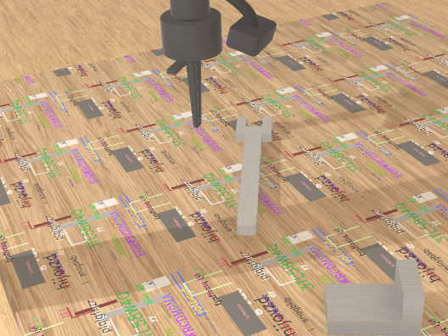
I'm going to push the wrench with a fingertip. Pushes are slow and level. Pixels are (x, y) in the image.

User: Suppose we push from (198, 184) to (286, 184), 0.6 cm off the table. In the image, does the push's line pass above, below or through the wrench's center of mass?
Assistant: Below it

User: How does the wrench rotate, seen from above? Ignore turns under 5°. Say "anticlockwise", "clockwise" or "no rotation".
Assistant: anticlockwise
